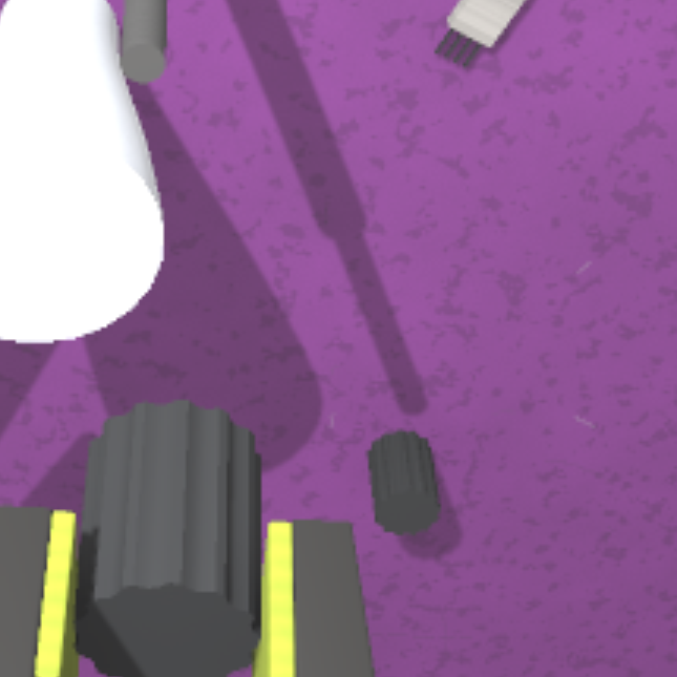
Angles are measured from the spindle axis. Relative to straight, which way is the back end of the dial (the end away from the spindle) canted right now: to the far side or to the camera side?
Far side

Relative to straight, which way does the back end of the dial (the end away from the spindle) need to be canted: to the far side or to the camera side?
Camera side

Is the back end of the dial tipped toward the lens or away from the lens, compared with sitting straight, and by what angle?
Away from the lens, 3°

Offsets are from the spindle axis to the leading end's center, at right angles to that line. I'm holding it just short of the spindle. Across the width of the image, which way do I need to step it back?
To the left.

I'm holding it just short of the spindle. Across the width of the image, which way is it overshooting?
To the right.

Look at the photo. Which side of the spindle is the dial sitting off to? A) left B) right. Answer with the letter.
B

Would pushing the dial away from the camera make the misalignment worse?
Yes
